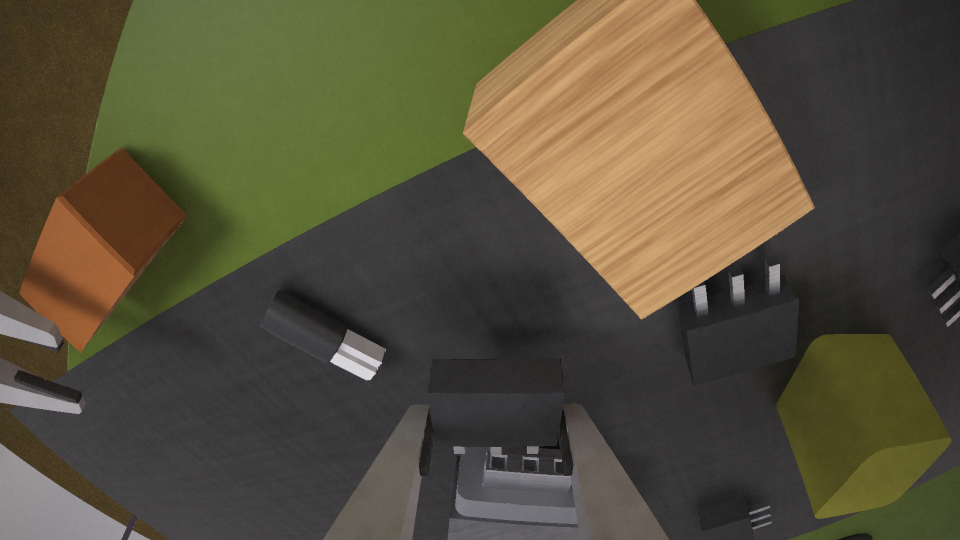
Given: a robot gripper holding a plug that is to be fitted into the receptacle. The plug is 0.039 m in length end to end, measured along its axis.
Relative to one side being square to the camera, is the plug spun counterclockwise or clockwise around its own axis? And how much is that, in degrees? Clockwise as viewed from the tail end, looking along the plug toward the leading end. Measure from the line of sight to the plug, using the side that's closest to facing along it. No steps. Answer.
0°

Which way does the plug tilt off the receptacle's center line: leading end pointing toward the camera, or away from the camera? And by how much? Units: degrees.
3° away

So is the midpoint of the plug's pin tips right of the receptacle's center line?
No

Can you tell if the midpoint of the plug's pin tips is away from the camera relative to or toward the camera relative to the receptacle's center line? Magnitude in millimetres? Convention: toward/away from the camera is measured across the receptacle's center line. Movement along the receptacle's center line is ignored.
9.8 mm toward

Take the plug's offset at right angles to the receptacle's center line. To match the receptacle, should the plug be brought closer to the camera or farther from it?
Farther

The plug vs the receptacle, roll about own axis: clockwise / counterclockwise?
Counterclockwise

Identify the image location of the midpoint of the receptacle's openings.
(530, 464)

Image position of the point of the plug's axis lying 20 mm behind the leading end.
(496, 415)

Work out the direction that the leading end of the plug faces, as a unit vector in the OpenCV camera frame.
[0.02, 0.79, 0.61]

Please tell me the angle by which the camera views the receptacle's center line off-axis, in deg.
33

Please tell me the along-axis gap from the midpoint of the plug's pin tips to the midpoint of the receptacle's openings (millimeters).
18.5

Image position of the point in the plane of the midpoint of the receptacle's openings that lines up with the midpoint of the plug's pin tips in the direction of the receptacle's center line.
(490, 477)

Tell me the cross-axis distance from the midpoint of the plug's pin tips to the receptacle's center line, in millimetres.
16.3
